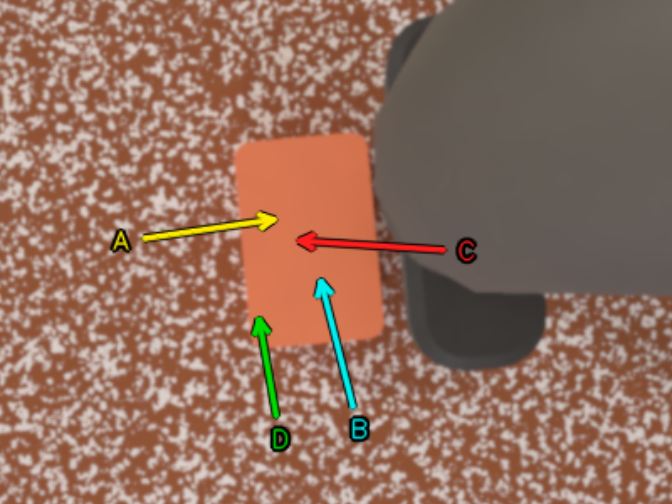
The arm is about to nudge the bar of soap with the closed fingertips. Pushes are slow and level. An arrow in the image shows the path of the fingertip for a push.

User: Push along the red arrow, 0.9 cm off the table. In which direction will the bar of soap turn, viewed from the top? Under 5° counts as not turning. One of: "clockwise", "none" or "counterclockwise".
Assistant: none
